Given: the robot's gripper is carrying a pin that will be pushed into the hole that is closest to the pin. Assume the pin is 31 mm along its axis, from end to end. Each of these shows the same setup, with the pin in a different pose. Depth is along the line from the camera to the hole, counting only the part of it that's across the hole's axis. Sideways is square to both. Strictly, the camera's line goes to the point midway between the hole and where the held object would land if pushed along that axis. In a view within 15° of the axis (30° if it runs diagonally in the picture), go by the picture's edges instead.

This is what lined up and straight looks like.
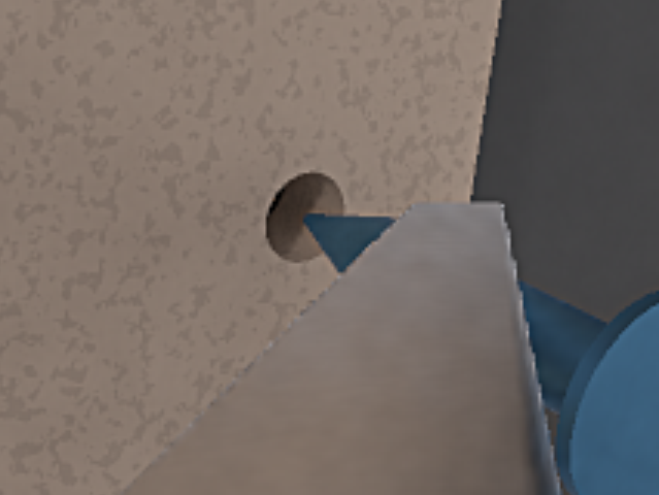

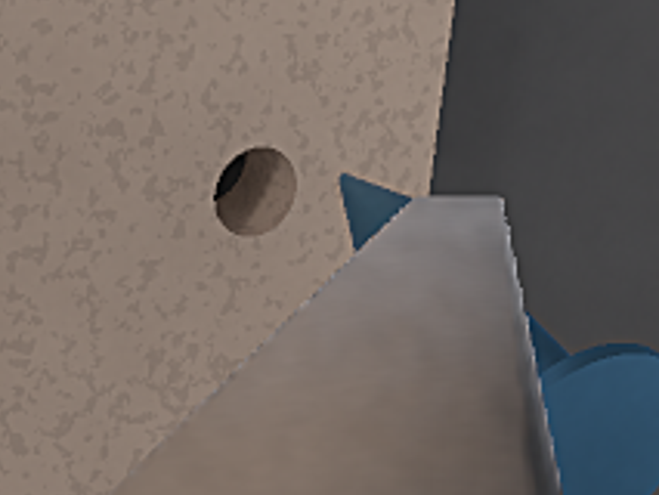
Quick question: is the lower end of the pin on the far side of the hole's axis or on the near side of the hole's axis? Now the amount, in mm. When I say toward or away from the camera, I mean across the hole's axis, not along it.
3.7 mm to the far side
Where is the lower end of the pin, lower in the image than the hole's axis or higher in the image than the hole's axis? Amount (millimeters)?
3.8 mm higher
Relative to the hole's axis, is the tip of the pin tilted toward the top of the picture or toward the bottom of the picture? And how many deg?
11° up
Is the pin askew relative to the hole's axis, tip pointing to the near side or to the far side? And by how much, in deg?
3° to the far side
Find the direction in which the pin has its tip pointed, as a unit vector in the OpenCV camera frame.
[-0.54, -0.47, 0.70]

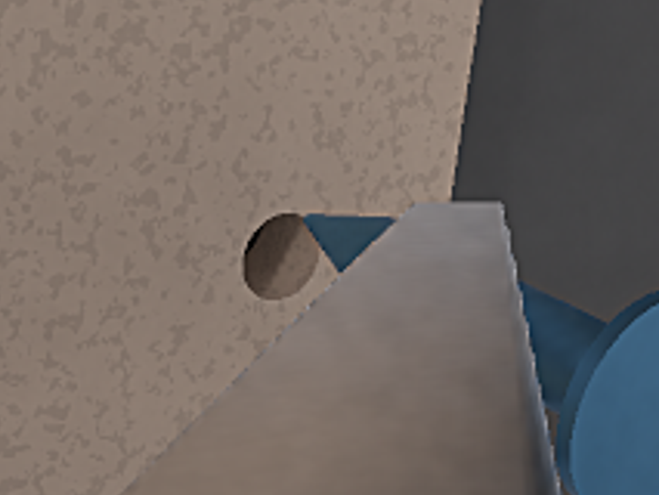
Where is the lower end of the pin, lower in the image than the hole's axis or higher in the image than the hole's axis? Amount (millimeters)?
3.1 mm higher
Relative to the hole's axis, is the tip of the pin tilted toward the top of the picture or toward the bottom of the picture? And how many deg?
0°
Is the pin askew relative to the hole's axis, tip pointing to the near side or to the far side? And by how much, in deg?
0°
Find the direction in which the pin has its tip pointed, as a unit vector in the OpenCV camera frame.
[-0.71, -0.31, 0.63]
